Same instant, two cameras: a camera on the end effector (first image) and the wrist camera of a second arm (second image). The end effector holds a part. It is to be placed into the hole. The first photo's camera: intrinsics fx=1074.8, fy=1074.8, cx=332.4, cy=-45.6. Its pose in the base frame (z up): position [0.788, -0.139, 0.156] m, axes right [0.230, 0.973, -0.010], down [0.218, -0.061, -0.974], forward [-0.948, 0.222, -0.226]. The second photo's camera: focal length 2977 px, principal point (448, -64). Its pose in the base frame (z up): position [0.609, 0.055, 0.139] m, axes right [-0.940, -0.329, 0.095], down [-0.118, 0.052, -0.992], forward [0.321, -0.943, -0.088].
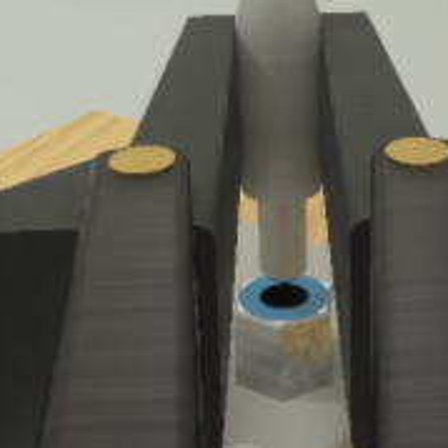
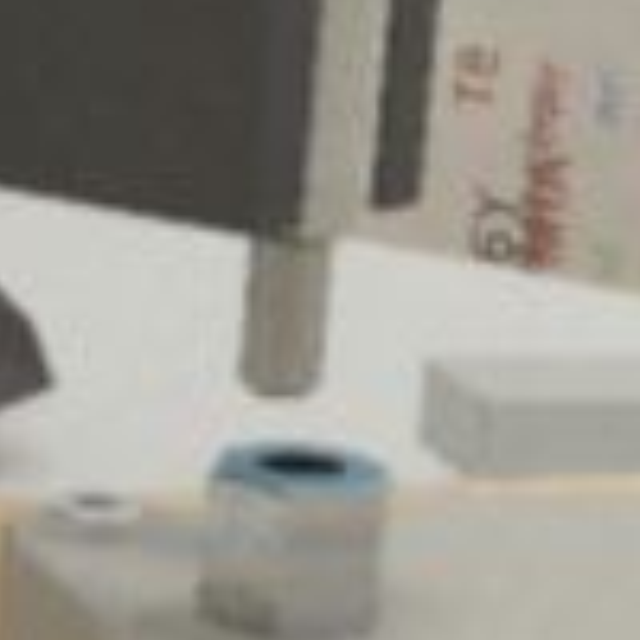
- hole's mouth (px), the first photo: (284, 296)
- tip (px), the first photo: (283, 273)
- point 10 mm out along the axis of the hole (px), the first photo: (282, 218)
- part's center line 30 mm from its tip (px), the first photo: (278, 24)
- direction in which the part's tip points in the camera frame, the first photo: [0.01, 0.97, 0.23]
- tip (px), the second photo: (278, 393)
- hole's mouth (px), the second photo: (302, 465)
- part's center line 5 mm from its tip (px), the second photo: (285, 316)
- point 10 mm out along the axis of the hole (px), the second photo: (316, 311)
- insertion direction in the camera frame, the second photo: [-0.09, 0.99, 0.09]
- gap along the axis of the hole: 4.2 mm
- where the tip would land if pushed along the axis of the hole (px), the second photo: (272, 458)
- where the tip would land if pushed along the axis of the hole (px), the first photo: (284, 306)
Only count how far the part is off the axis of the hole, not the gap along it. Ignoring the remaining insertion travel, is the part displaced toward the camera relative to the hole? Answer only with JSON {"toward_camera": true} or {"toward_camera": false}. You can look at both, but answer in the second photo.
{"toward_camera": false}
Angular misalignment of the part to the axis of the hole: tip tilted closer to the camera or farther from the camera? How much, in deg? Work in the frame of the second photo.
0°
